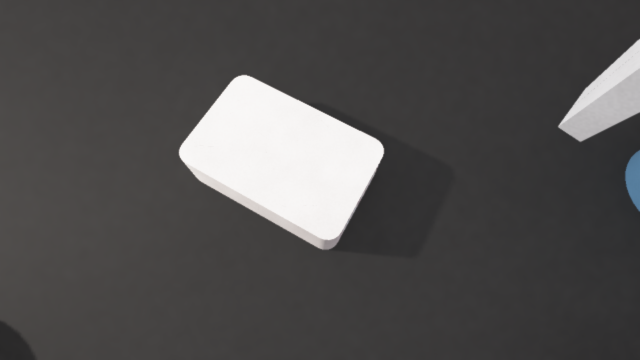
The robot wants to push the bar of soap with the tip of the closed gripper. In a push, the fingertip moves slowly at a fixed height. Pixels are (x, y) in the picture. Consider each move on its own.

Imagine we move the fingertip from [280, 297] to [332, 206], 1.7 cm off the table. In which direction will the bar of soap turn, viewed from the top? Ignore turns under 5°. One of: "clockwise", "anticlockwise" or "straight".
anticlockwise

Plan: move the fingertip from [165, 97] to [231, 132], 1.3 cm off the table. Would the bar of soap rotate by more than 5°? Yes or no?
No

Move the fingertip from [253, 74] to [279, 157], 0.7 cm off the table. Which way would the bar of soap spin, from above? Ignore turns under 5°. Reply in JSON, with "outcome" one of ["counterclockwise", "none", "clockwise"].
{"outcome": "counterclockwise"}

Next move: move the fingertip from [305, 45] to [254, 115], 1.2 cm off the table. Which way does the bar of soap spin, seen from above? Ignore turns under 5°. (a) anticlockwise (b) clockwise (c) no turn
a

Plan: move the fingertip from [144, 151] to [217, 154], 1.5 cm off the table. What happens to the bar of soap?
It slides along with almost no turn.

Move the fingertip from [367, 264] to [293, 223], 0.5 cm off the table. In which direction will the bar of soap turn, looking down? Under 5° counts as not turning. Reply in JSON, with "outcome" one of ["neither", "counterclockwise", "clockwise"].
{"outcome": "clockwise"}
